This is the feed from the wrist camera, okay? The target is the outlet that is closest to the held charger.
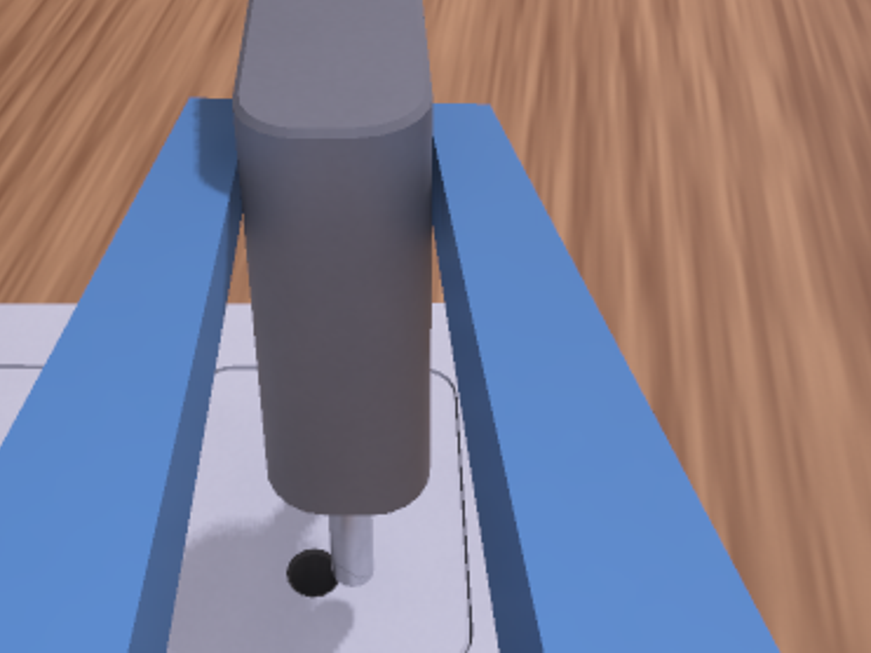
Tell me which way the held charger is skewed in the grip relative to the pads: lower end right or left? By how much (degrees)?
3 deg right

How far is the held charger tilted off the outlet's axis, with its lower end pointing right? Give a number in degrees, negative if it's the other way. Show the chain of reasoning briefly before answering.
Lower end at (352, 497)
50 mm back along its center line: (336, 112)
If it were straight, that would be at (328, 123)
The difference has a component of 9.7 px right
At about 11.36 px/mm, that's 9.7 / 11.36 = 0.9 mm
Its upper end leans asin(0.9 / 50) = 1° that way, so its lower end points left
So: -1

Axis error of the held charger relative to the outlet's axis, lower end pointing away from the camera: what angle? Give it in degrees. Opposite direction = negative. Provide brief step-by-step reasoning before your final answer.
If it were straight, the held charger would be seen about 38° from end-on
It's seen about 40° from end-on
Its upper end leans 40 - 38 = 2° farther from the camera, so its lower end points closer to the camera
So: -2

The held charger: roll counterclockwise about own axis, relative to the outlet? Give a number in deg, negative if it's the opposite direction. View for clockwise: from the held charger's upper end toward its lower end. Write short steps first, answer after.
Across its lower end, its midline runs from (334, 497) to (372, 497)
Matched to the outlet, that would run from (334, 496) to (372, 497)
So it's rolled about 1° counterclockwise
So: 1

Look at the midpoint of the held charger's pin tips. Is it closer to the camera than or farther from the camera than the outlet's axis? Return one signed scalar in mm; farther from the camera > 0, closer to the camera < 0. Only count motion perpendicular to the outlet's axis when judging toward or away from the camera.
-2.2

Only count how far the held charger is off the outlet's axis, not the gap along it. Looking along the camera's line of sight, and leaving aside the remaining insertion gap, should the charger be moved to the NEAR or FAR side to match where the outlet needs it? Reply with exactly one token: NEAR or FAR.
FAR

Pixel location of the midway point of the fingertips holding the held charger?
(337, 127)

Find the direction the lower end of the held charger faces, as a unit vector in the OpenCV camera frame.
[0.07, 0.86, 0.51]

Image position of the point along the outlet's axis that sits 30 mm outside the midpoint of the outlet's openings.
(300, 301)

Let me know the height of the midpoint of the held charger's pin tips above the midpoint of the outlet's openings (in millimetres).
2.6

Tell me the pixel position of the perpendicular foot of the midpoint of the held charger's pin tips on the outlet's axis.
(316, 483)

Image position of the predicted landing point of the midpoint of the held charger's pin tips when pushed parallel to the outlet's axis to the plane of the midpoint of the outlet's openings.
(354, 512)
